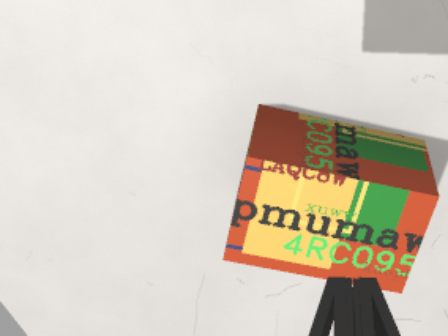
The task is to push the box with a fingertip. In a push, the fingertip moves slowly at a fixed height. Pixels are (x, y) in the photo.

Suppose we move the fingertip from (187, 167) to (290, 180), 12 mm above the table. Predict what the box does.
It slides along with almost no turn.
